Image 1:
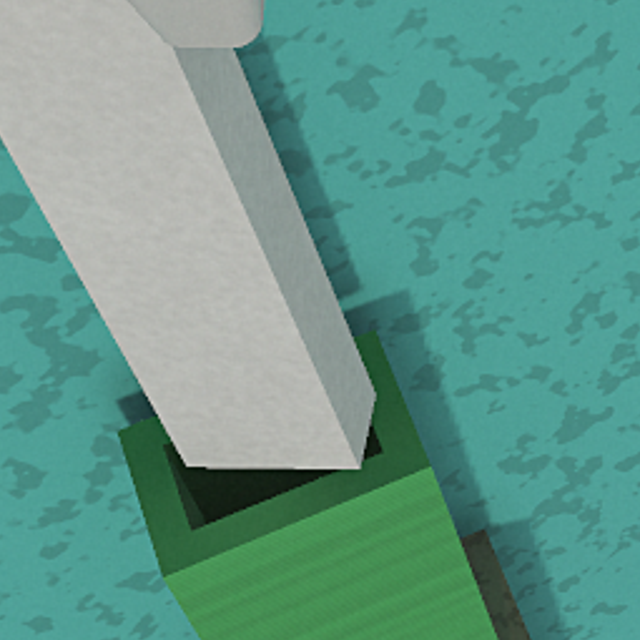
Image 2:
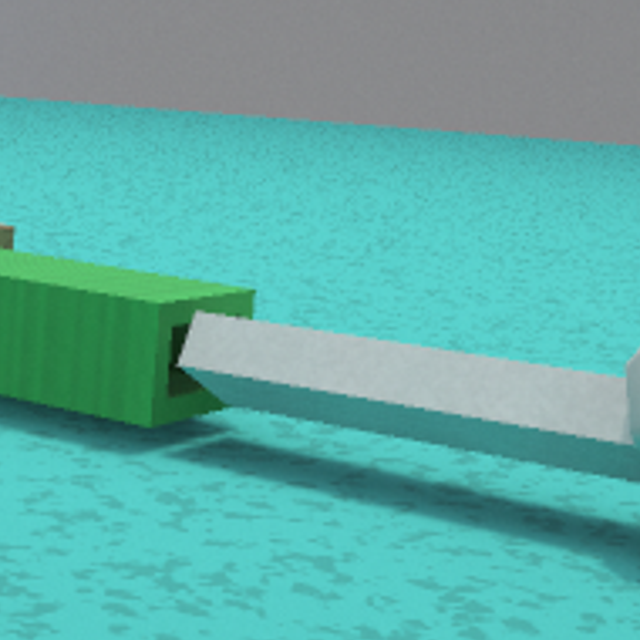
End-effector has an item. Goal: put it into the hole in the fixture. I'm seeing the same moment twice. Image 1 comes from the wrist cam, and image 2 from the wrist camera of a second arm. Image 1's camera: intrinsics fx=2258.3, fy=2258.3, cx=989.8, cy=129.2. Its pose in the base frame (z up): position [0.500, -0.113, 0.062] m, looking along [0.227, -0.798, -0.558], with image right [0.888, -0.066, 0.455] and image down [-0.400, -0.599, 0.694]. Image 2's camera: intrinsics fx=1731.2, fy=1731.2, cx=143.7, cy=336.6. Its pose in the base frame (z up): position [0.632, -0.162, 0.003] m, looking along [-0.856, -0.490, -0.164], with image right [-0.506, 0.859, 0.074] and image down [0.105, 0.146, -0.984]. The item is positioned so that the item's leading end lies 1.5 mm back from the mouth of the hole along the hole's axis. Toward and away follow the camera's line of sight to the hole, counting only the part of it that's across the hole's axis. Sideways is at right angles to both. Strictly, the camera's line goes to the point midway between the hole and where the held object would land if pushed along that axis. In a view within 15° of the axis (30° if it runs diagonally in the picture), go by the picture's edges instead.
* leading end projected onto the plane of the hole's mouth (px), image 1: [288, 442]
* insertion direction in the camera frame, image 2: [-0.82, -0.15, 0.55]
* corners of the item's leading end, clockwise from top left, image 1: [207, 392], [375, 394], [360, 469], [187, 467]
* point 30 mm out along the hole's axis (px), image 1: [135, 165]
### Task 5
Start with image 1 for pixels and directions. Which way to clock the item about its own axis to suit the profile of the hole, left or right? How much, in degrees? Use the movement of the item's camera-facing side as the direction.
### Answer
28° right
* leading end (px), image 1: [282, 430]
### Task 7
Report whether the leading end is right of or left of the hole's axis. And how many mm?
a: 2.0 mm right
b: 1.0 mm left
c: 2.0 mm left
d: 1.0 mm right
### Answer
d
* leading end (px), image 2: [212, 359]
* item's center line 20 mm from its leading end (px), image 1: [196, 253]
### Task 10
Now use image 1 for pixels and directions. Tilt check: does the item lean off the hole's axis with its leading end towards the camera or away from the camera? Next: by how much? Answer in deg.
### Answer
1° away
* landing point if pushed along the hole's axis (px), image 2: [199, 357]
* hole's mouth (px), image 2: [204, 356]
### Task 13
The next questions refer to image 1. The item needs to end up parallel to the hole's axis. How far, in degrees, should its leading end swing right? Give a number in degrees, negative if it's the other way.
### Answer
0
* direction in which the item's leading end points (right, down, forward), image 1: [0.00, 0.61, 0.79]
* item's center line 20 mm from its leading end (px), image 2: [398, 391]
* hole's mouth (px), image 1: [273, 448]
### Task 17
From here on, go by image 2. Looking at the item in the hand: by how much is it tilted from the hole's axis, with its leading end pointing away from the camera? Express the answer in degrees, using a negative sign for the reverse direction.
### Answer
0
